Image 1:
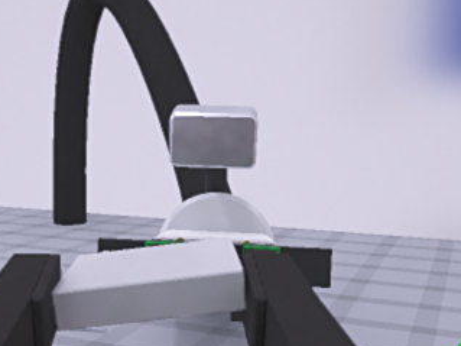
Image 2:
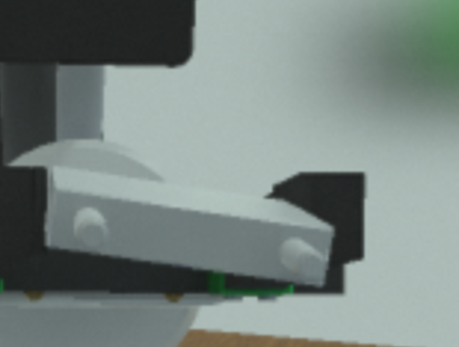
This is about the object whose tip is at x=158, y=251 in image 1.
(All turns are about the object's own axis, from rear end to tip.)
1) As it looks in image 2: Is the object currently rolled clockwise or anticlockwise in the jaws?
clockwise
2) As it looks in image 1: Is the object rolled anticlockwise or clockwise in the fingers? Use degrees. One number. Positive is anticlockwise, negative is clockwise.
7
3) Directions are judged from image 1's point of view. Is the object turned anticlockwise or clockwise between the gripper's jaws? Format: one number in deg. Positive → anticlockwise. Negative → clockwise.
7
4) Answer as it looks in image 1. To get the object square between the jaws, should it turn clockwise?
yes
